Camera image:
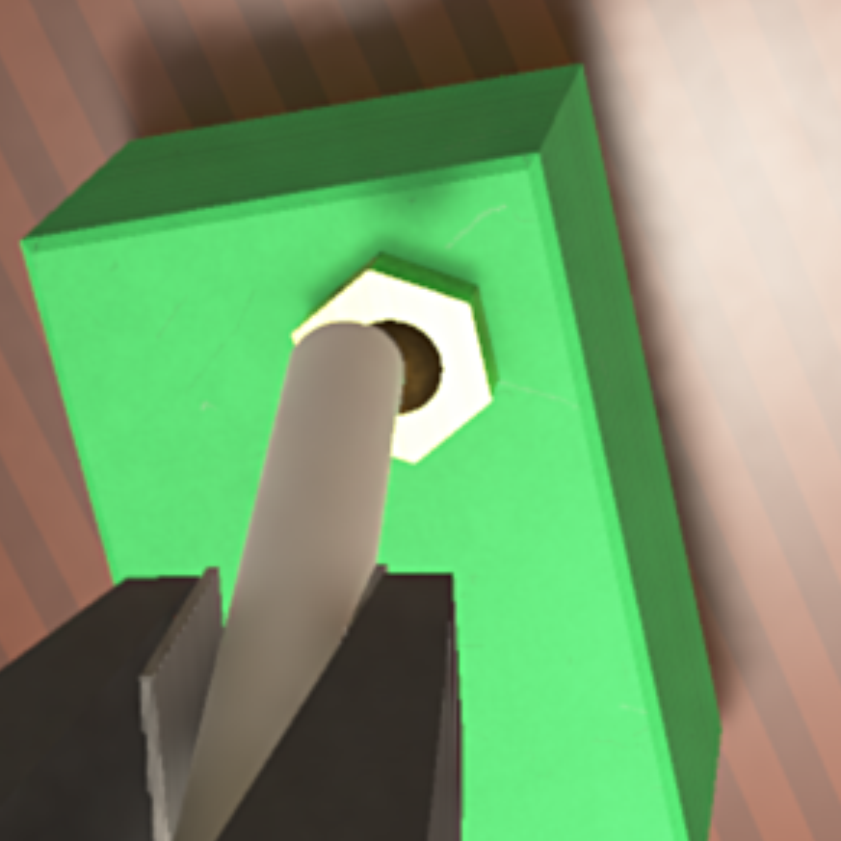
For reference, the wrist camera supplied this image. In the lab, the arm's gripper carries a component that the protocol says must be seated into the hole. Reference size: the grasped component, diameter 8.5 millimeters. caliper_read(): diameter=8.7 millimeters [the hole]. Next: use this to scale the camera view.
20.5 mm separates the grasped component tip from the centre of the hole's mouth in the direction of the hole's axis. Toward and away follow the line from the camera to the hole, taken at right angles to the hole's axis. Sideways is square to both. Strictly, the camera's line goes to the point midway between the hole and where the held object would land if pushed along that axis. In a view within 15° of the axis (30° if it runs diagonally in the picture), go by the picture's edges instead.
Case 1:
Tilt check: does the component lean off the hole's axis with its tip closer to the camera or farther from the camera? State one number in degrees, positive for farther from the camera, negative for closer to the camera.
-2.0
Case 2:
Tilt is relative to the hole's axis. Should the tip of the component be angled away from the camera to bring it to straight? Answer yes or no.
yes
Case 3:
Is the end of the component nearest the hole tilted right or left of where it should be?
left
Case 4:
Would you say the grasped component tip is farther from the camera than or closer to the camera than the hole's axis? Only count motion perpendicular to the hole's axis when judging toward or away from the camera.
Closer
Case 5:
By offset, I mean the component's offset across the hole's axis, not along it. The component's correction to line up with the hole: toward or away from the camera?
Away
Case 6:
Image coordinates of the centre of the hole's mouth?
[392, 367]
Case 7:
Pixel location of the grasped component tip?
[345, 371]
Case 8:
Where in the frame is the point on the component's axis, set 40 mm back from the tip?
[289, 665]
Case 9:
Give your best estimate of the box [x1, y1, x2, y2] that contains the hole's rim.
[339, 318, 444, 416]
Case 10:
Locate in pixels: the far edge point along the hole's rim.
[368, 410]
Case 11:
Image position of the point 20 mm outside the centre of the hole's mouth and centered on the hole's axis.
[343, 459]
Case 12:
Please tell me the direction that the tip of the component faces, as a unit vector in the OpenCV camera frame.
[-0.12, -0.35, 0.93]
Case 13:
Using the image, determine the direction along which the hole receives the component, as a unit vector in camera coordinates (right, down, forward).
[-0.01, -0.26, 0.97]
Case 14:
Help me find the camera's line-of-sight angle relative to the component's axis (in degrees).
26.4°
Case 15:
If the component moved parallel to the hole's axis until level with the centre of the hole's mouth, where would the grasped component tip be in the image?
[396, 284]
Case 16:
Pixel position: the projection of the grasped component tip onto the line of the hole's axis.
[341, 461]
